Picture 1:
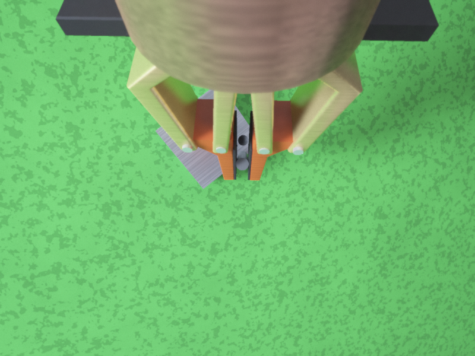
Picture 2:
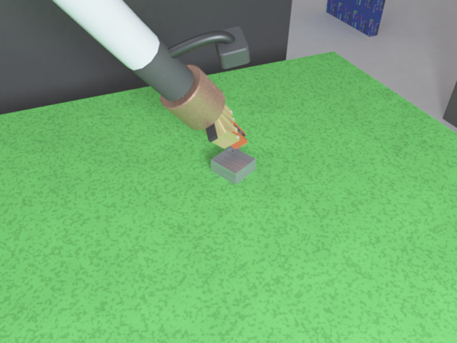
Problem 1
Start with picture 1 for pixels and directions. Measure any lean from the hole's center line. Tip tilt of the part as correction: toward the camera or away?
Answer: As correction, the tip should be tilted 14.5° toward the camera.
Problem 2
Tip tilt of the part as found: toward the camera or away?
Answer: As found, the tip is tilted 14.5° away from the camera.
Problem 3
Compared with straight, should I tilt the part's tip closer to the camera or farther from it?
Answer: Closer to the camera.
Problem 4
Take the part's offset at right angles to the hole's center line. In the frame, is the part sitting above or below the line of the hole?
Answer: Below
